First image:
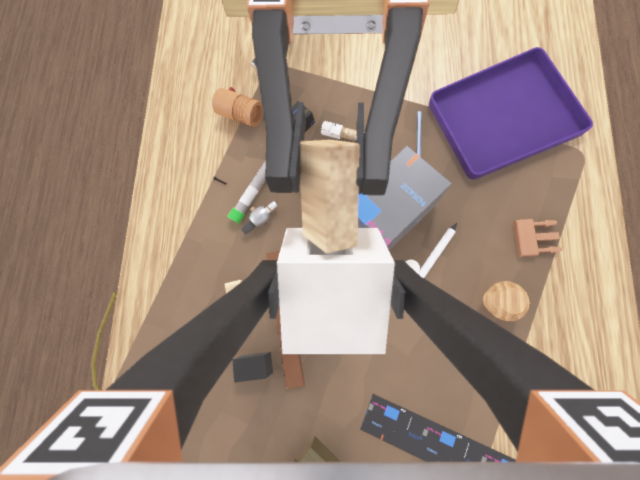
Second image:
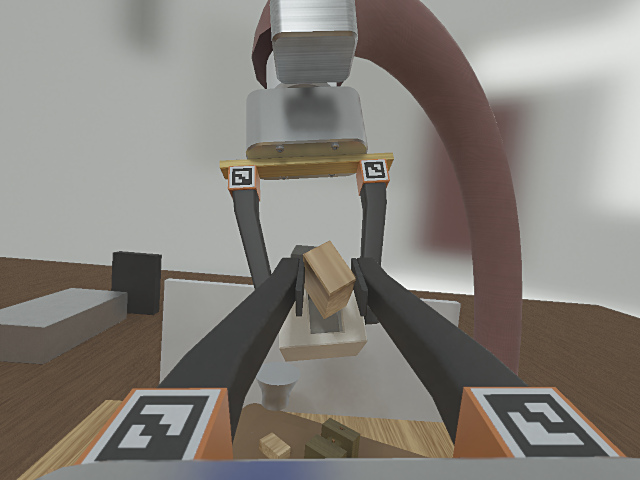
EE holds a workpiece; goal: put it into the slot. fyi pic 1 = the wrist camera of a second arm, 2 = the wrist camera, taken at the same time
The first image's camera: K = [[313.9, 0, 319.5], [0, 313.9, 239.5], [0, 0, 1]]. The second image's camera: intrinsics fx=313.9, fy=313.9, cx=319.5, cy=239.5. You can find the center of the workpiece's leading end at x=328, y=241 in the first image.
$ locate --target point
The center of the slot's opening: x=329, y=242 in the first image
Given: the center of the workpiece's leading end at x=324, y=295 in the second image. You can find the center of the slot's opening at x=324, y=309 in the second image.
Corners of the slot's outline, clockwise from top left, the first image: x=310, y=231, x=346, y=231, x=350, y=254, x=308, y=254
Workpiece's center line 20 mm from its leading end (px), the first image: x=328, y=191
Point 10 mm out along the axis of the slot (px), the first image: x=329, y=219
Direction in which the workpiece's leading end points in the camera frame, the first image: [0.03, 0.93, 0.37]
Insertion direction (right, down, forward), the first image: [0.00, 0.92, 0.39]
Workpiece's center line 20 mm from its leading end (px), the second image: x=327, y=281
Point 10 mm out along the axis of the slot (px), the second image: x=325, y=302
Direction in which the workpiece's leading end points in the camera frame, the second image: [-0.05, 0.48, 0.88]
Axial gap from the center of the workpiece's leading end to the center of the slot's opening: 3 mm
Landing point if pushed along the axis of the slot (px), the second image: x=324, y=297
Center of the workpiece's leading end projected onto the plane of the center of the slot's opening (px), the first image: x=328, y=248
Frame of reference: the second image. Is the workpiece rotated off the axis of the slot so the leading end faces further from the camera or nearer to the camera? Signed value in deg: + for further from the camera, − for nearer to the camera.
1
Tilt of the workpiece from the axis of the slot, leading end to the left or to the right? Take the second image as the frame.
Left
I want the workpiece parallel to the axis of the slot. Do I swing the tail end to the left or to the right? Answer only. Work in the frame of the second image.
Left
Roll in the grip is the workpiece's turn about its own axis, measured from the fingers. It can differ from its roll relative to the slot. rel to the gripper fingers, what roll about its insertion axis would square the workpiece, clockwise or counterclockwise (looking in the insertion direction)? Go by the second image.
clockwise
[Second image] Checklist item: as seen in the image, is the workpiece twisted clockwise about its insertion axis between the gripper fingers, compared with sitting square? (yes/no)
No
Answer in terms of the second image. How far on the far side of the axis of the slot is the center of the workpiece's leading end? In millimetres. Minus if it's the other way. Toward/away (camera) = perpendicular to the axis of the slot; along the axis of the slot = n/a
6
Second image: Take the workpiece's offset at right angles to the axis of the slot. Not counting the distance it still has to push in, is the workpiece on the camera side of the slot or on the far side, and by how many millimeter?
On the far side, 6 mm.
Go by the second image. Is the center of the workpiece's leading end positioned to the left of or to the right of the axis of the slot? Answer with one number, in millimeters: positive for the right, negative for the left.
-1
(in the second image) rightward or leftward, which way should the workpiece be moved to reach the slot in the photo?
rightward
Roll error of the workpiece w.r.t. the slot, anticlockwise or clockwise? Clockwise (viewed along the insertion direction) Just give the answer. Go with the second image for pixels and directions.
Anticlockwise
